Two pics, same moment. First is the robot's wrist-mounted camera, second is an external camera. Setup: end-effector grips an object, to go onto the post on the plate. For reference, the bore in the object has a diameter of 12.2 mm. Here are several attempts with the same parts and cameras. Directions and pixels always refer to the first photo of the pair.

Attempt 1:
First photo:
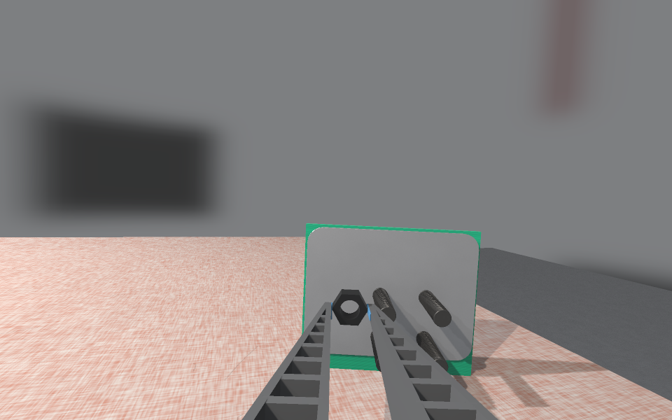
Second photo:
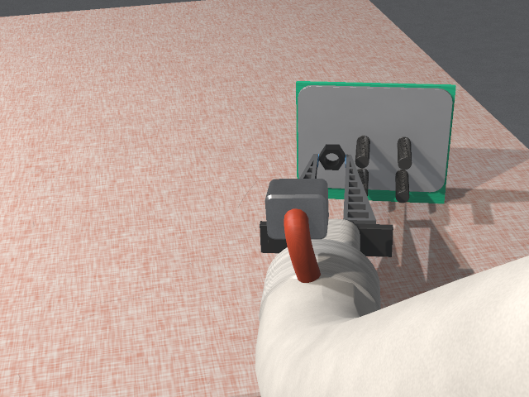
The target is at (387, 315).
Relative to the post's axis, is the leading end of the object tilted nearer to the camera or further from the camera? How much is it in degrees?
Further, 0.2°
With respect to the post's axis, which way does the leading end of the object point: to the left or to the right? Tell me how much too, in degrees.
Right, 0.3°
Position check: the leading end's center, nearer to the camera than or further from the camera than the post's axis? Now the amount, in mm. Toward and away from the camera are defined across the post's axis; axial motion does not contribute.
Nearer, 12.7 mm
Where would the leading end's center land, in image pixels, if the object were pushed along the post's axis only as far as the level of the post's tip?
(349, 303)

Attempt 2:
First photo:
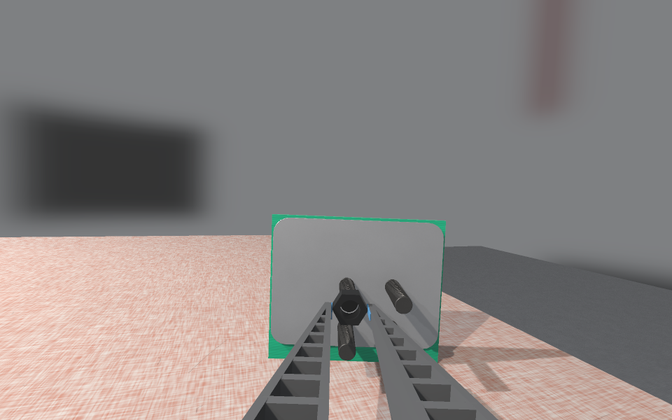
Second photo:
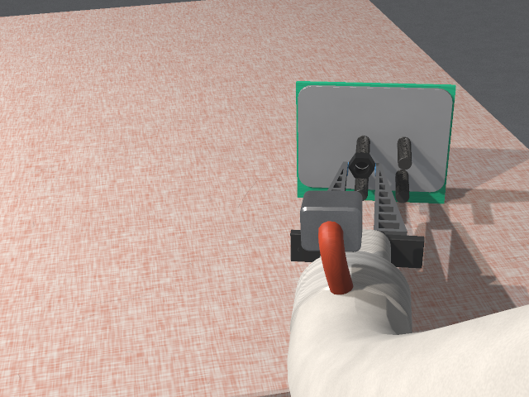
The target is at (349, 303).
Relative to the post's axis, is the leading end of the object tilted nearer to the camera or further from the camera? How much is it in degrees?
Nearer, 0.2°
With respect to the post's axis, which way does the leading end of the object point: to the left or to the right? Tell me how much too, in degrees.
Left, 0.1°
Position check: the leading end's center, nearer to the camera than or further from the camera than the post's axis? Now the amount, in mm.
0.0 mm
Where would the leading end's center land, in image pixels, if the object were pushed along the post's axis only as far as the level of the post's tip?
(349, 303)

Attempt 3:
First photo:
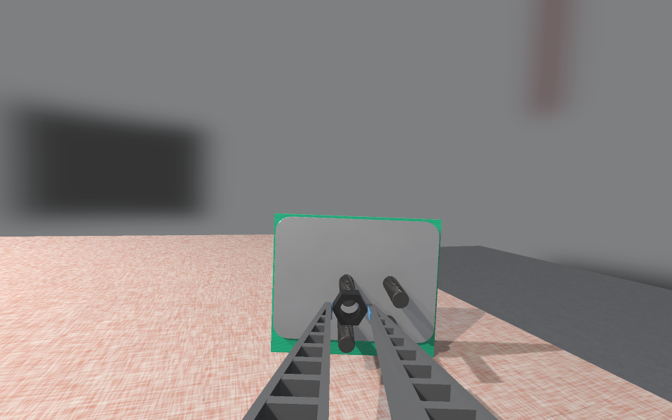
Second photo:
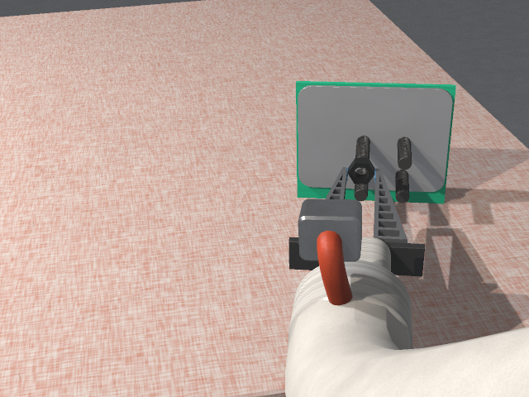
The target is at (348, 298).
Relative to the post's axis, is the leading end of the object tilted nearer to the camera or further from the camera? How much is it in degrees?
0.0°
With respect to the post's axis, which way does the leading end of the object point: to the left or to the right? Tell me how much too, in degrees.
0.0°
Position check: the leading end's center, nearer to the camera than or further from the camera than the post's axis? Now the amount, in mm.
0.0 mm
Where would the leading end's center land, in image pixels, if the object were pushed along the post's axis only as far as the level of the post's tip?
(348, 298)

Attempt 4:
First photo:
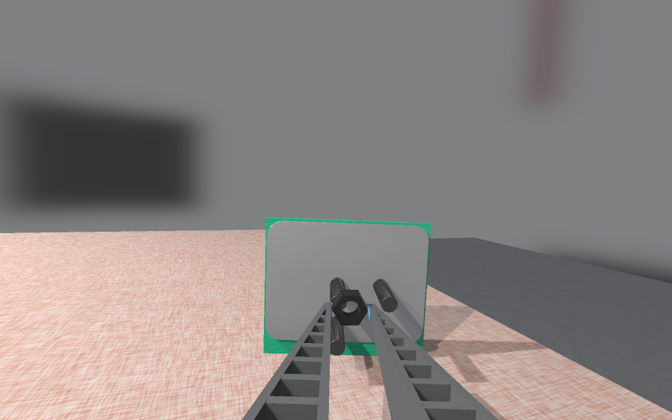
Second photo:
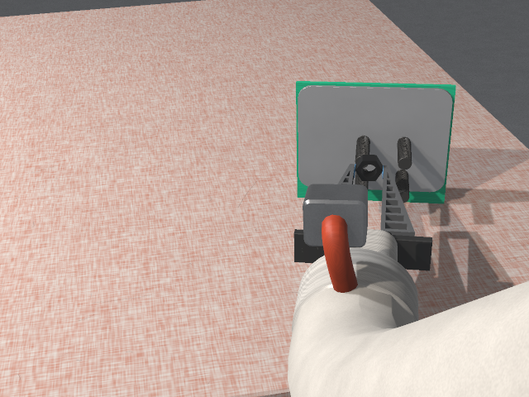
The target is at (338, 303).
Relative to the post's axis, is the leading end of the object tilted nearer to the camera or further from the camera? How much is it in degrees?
Nearer, 2.8°
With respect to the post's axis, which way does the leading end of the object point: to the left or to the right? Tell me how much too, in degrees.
Left, 1.1°
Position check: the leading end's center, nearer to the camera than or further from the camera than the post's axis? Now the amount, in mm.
Nearer, 4.6 mm
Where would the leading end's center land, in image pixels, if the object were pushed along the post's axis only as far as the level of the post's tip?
(347, 295)

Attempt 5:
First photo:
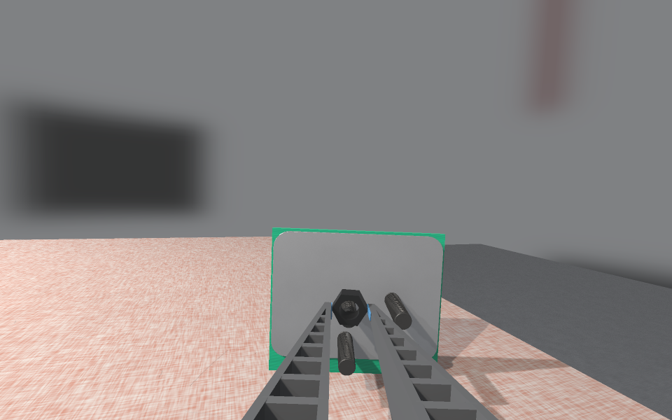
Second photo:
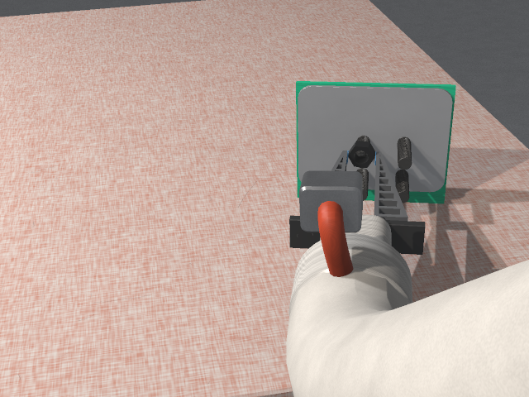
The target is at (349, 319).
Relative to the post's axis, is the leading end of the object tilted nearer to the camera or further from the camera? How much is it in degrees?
Nearer, 0.8°
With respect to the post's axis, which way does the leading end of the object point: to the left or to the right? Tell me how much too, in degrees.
Right, 6.6°
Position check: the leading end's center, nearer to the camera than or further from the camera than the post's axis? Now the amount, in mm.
Nearer, 10.9 mm
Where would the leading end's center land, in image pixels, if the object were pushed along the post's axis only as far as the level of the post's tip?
(350, 303)
